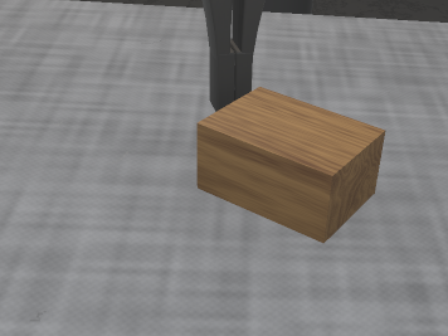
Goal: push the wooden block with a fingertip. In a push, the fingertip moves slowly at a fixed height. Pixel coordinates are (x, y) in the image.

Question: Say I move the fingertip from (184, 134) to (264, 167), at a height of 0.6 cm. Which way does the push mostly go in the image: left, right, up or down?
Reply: right

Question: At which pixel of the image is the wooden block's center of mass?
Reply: (289, 159)

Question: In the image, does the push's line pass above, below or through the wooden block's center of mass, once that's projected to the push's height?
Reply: Through it

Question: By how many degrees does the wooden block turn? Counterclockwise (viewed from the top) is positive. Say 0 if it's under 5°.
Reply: 0
